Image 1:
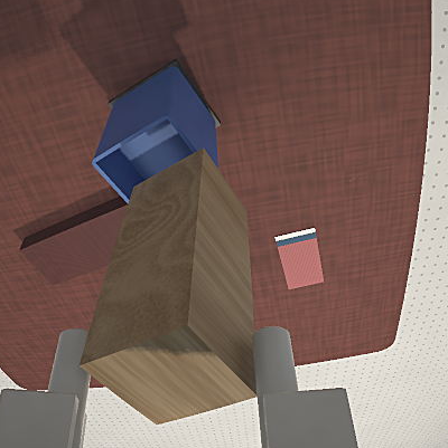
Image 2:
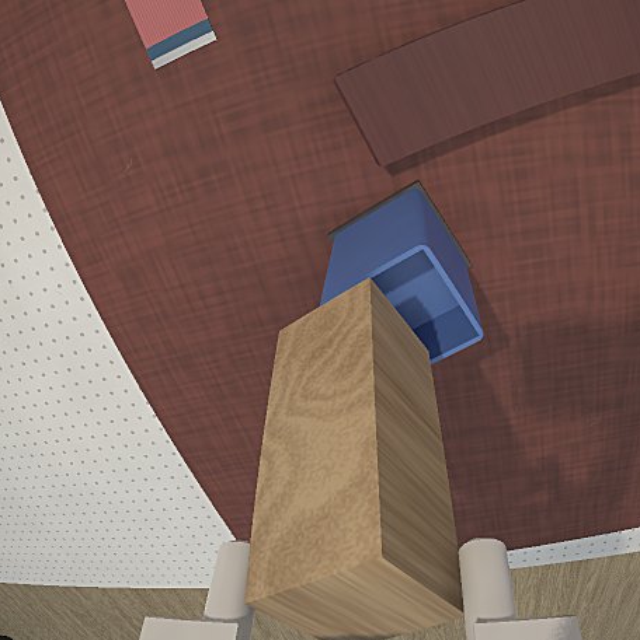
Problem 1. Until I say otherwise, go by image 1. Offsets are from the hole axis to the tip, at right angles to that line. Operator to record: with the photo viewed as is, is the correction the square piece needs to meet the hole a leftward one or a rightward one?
Leftward
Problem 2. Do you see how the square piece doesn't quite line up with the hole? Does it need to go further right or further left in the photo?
It needs to go further left.
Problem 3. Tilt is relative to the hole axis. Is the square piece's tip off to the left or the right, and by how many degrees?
The right, 3°
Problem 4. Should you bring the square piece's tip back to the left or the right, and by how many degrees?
The left, 3°
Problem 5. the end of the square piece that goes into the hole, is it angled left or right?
right
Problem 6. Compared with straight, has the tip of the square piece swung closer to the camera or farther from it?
farther
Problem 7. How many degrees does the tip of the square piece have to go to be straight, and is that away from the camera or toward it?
5°, toward the camera
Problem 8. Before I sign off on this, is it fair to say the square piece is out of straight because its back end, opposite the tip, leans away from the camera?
No
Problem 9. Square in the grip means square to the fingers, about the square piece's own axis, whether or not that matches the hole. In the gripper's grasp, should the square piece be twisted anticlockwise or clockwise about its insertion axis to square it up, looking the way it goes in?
Clockwise
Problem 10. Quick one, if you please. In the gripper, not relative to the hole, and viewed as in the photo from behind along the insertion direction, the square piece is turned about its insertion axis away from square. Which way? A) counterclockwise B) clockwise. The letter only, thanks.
A
